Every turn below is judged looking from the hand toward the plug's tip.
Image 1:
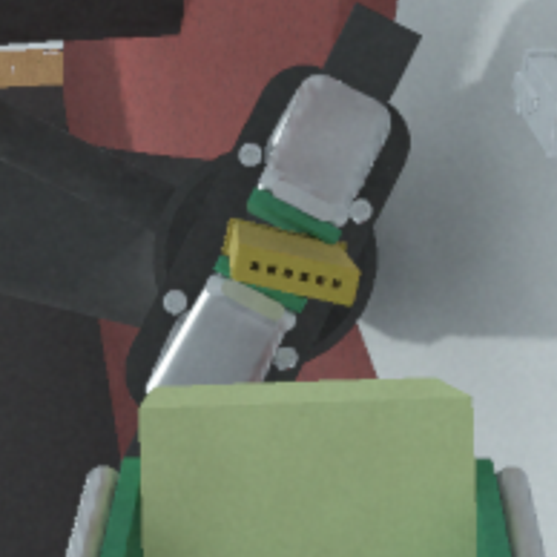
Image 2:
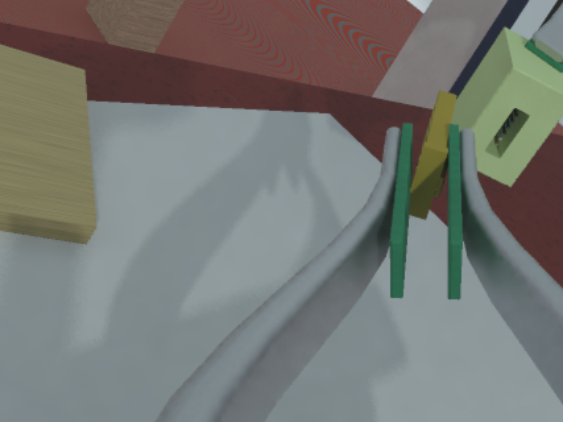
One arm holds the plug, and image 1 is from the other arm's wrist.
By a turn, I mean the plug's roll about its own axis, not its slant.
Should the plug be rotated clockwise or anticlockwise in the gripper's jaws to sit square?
Anticlockwise
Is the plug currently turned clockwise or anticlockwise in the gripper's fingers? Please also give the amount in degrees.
Clockwise, 14.6 deg
